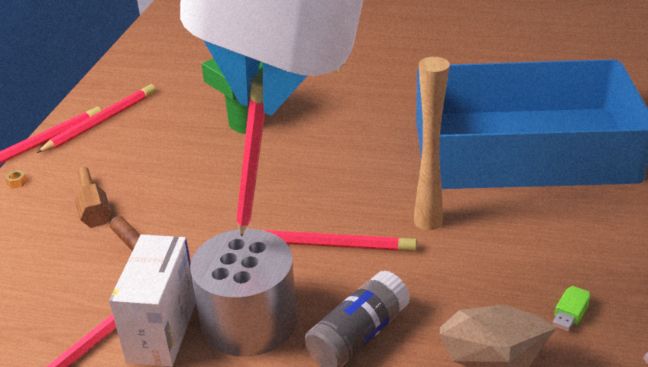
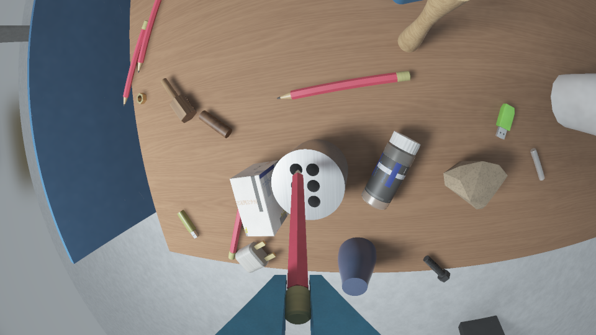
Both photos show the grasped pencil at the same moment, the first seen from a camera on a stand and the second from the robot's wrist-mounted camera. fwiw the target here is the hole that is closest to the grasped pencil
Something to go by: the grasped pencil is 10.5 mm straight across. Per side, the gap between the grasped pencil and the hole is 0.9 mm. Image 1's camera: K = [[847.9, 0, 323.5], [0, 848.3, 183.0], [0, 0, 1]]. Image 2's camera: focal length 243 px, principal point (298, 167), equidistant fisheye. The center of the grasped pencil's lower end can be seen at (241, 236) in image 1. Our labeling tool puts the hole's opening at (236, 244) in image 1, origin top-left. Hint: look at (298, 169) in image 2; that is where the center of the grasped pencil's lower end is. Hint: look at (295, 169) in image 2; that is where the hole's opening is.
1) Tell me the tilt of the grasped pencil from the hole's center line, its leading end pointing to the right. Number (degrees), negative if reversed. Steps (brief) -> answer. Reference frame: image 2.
Leading end at (298, 169)
50 mm back along its center line: (298, 197)
If it were straight, that would be at (280, 189)
The difference has a component of 16.5 px to the right
At about 1.35 px/mm, that's 16.5 / 1.35 = 12.2 mm
Its rear end leans asin(12.2 / 50) = 14° that way, so its leading end points to the left
Answer: -14

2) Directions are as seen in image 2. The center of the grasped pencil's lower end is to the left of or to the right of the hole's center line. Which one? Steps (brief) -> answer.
Leading end at (298, 169), hole at (295, 169)
Gap along the axis ≈ 6.9 mm
Pushed straight in, it lands at (299, 167)
Its miss has a component of 3.9 px to the right
Scale that way ≈ 1.04 px/mm
Offset = 3.9 / 1.04 = 3.8 mm
Answer: Right

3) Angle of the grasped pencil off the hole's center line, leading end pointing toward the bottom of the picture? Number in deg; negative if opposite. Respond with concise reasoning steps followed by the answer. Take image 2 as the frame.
Leading end at (298, 169)
50 mm back along its center line: (298, 197)
If it were straight, that would be at (280, 189)
The difference has a component of 7.7 px toward the bottom of the picture
At about 1.3 px/mm, that's 7.7 / 1.3 = 5.9 mm
Its rear end leans asin(5.9 / 50) = 7° that way, so its leading end points toward the top of the picture
Answer: -7
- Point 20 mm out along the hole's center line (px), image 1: (233, 222)
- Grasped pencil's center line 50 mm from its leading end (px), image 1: (247, 189)
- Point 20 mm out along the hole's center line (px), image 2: (290, 176)
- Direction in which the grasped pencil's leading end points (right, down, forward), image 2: [0.00, -0.39, 0.92]
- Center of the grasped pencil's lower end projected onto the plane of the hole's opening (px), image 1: (242, 243)

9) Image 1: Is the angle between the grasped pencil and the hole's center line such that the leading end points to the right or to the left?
Left

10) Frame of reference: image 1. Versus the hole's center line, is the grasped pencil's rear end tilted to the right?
Yes
